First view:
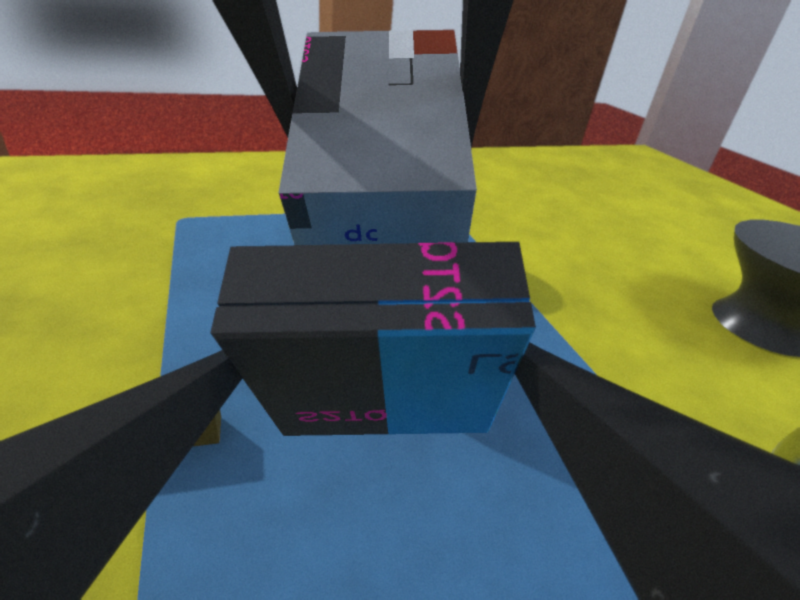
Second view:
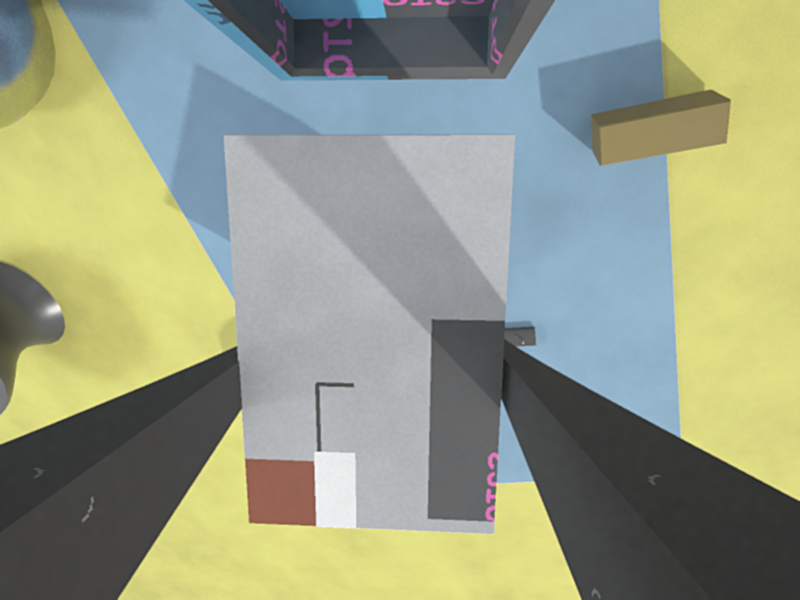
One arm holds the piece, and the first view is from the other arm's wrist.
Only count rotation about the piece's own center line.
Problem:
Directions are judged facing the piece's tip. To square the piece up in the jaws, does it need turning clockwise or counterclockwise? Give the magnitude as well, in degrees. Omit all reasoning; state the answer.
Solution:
3 degrees counterclockwise

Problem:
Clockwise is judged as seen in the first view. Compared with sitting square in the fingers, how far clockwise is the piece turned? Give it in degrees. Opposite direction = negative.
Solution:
3

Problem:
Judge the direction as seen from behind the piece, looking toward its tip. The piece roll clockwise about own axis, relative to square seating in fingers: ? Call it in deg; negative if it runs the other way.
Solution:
-3

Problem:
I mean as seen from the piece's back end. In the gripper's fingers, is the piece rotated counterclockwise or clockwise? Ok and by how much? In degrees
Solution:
3 degrees counterclockwise
